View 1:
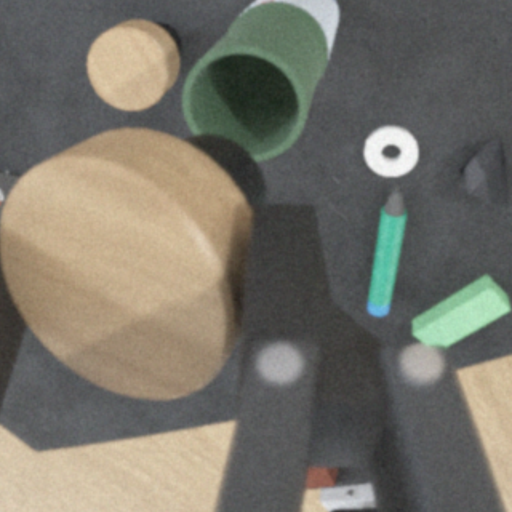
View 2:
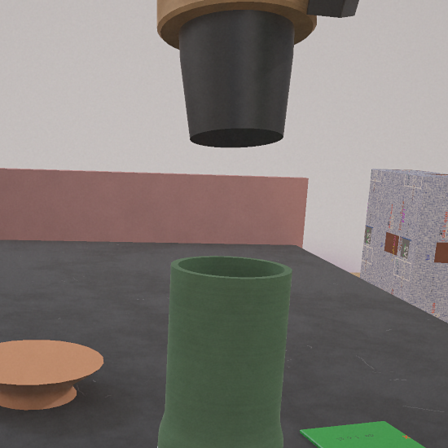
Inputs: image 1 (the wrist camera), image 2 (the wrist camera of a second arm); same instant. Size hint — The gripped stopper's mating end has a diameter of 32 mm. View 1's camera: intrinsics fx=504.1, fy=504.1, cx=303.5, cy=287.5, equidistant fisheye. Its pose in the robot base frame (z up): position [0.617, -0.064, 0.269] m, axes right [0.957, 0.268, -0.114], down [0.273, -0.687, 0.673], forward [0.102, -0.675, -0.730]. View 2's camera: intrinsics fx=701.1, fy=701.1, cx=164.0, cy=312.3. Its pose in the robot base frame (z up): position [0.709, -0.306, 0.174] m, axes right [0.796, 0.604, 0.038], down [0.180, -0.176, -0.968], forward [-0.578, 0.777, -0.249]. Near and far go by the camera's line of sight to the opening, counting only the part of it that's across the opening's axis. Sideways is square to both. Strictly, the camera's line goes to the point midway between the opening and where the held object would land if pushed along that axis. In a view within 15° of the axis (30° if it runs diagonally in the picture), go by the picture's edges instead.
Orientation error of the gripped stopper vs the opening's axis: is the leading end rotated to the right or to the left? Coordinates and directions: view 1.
Right
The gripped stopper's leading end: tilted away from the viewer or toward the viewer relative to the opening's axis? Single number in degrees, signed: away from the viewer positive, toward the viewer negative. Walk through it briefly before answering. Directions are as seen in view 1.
Leading end at x=211, y=188
30 mm back along its center line: x=149, y=247
If it were straight, that would be at x=171, y=274
The difference has a component of 11.6 px toward the viewer
At about 3.84 px/mm, that's 11.6 / 3.84 = 3.0 mm
Its tail end leans asin(3.0 / 30) = 6° that way, so its leading end points away from the viewer
Answer: 6
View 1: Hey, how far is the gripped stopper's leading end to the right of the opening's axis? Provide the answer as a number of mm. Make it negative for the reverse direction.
3.0
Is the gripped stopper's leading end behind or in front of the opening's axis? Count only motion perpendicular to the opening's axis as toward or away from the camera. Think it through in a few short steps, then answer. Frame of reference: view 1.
View 1: leading end at x=211, y=188, opening at x=243, y=106
View 2: leading end at x=236, y=138, opening at x=231, y=266
Let g be the gap along the axis, d the offset away from view 1's camera, and s the offset to the right in view 1
s ≈ 3.0 mm
In view 1 it looks 19.9 mm out along the axis: 0.43 g + 0.9 d - 0.02 s = 19.9
In view 2 it looks 36.2 mm out along the axis: 0.98 g - 0.13 d - 0.13 s = 36.2
Solving: g = 37.9 mm, d = 4.1 mm
Answer: Behind
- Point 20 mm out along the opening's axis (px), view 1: x=226, y=136
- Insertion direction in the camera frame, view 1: [0.11, -0.67, 0.73]
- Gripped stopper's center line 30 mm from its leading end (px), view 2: x=236, y=31
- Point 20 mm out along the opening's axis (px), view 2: x=235, y=200
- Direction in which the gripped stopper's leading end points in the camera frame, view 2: [0.01, 1.00, 0.04]
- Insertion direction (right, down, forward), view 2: [-0.04, 0.97, 0.25]
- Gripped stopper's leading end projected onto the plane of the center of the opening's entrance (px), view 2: x=228, y=269
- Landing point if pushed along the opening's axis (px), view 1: x=245, y=122
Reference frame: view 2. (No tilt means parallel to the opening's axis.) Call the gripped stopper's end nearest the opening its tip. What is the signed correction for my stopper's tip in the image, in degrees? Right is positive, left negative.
-4°
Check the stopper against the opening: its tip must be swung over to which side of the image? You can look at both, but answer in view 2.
Left
